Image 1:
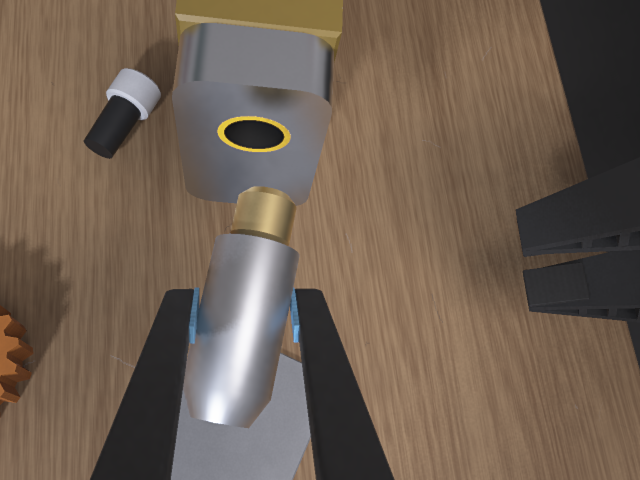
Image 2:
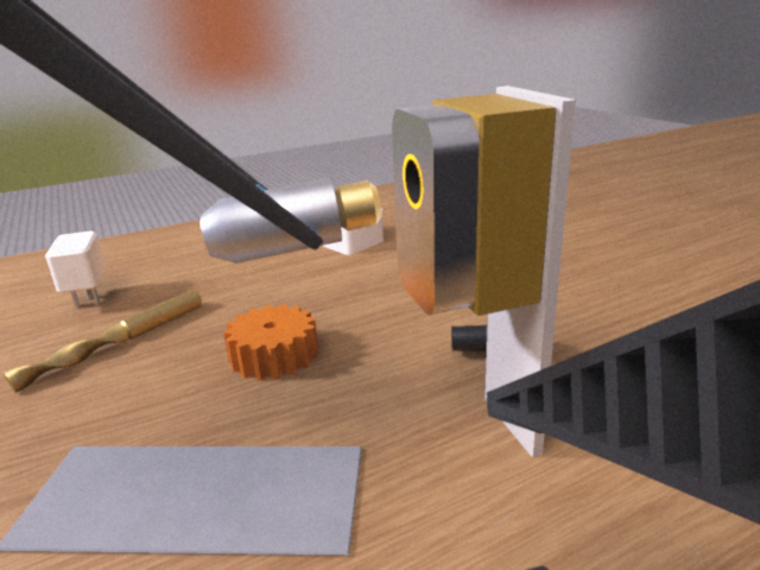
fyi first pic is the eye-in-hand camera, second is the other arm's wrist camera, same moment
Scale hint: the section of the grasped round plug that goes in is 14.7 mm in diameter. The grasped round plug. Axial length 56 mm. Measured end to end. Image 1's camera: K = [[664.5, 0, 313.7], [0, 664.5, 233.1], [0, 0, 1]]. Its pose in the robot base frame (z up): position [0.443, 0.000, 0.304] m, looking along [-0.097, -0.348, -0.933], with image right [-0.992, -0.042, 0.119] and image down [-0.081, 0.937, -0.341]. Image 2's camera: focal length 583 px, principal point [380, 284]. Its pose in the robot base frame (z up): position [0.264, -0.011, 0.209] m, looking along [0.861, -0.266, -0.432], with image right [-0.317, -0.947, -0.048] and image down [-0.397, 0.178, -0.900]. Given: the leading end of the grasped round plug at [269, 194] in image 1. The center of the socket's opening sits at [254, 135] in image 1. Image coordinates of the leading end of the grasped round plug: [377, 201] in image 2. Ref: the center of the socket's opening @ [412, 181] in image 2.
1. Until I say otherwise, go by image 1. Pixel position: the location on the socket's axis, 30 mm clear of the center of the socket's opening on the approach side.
[244, 247]

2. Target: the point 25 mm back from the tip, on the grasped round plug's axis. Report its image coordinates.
[248, 291]

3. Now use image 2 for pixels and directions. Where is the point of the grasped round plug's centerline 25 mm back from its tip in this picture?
[302, 216]

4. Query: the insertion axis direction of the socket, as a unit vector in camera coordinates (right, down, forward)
[0.95, -0.18, 0.27]

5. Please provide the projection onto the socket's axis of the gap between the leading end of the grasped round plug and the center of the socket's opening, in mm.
14.2

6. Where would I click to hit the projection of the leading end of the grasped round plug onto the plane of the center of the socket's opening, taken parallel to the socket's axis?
[418, 195]

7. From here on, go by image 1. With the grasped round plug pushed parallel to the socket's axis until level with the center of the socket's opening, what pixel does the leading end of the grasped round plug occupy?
[273, 143]

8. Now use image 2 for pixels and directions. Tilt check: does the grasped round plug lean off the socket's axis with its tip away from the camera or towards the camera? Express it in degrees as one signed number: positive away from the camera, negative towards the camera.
-8.9

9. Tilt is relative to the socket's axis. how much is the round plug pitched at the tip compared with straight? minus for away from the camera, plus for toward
+8.9°

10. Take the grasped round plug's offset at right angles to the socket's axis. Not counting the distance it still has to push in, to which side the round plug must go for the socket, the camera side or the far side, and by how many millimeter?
To the far side, 3.7 mm.

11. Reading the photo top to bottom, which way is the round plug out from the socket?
Toward the bottom

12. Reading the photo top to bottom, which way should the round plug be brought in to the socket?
Toward the top
